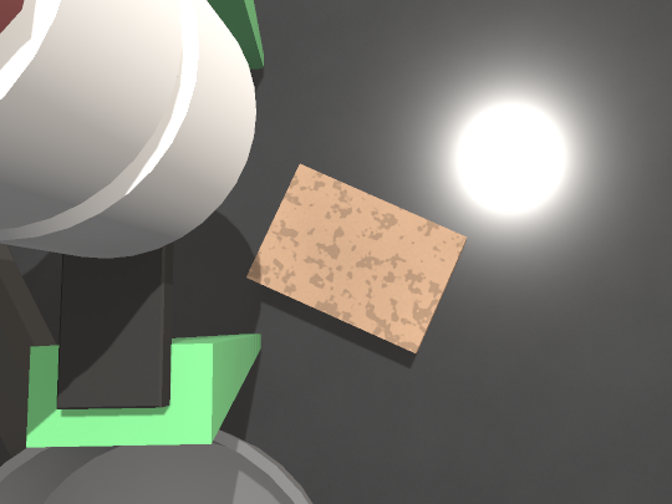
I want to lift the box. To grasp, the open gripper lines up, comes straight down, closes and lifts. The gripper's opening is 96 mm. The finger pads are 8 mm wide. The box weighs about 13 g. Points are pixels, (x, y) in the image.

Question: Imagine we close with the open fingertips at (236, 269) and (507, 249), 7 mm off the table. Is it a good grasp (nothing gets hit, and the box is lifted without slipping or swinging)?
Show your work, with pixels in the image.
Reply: Way in: clear.
The fingers overlap it by 13 mm from their tips.
Width at the pads: 74 mm
Once gripped, the pads press on it head-on.
Weight: about 13 g
Center of mass: (360, 259), 1 mm horizontally from the middle of where it's gripped
The pads can hold that.
Answer: Yes
